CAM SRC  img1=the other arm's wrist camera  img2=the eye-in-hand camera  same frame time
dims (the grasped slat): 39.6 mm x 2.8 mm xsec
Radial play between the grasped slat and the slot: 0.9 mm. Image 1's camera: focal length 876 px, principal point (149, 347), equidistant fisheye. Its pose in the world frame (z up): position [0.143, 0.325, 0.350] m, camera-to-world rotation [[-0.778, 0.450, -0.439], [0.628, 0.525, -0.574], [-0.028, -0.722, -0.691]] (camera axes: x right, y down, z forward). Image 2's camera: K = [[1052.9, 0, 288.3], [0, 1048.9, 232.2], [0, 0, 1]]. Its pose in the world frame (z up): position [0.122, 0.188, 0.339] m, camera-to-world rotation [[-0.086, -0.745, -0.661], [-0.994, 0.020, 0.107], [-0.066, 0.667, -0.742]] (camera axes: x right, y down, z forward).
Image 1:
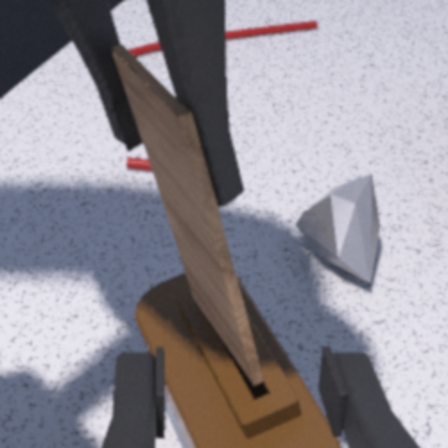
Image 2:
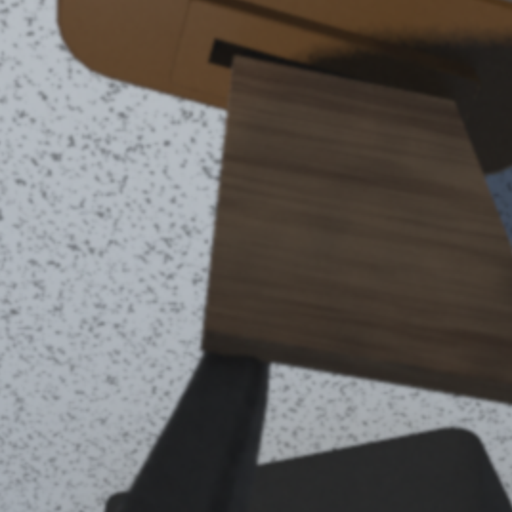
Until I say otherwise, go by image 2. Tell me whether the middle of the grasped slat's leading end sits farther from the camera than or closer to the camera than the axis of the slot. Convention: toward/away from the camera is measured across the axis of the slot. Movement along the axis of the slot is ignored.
farther

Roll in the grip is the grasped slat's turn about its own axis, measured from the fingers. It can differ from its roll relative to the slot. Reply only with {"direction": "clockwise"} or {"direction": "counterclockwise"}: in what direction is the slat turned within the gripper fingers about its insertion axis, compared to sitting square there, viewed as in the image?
{"direction": "clockwise"}

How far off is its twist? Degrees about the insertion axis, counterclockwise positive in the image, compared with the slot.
+4.0

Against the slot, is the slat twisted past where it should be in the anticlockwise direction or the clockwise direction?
anticlockwise

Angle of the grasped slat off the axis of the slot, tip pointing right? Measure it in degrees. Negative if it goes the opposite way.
-0.4

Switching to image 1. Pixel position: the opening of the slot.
(233, 344)

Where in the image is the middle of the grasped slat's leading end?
(226, 337)

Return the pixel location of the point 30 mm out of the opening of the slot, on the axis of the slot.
(210, 267)

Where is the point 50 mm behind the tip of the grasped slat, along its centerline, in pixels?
(185, 199)

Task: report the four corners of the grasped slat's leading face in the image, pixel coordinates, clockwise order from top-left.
(193, 298), (202, 294), (263, 381), (254, 385)

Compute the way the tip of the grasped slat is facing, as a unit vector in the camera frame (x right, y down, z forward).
[0.26, 0.65, 0.71]

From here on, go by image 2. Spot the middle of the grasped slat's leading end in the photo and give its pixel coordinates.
(343, 85)

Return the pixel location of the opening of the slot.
(325, 82)

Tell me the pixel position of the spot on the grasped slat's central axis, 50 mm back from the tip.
(364, 218)

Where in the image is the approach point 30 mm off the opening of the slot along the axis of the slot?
(331, 152)

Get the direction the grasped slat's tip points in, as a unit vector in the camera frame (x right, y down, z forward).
[-0.01, -0.48, 0.88]

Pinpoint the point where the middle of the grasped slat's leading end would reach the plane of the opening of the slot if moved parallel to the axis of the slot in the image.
(343, 84)

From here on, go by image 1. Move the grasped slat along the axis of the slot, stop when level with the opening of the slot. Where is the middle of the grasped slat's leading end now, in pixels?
(227, 338)
